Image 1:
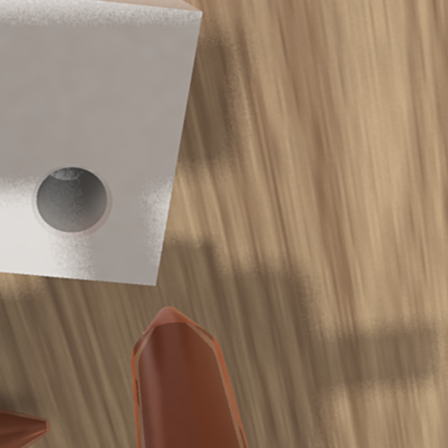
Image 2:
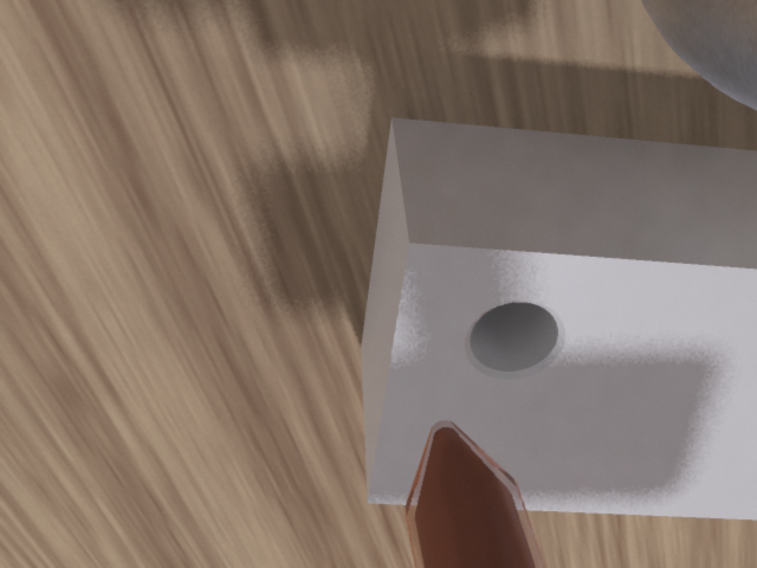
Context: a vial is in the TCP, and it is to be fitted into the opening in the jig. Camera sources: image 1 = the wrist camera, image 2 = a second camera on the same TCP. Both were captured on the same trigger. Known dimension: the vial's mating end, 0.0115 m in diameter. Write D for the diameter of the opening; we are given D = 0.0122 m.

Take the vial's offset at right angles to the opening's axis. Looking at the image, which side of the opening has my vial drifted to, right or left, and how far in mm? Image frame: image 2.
Left, 10.7 mm

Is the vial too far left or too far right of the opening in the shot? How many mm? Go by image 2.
Left, 10.7 mm

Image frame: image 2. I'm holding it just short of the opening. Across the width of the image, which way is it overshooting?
To the left.

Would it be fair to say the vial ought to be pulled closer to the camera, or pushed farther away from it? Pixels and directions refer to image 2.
pushed

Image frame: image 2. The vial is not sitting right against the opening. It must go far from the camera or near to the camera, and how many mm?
Far from the camera, by 9.9 mm.

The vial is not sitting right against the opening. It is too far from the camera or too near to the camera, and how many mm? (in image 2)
Too near to the camera, by 9.9 mm.

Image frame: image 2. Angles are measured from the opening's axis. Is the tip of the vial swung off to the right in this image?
No.
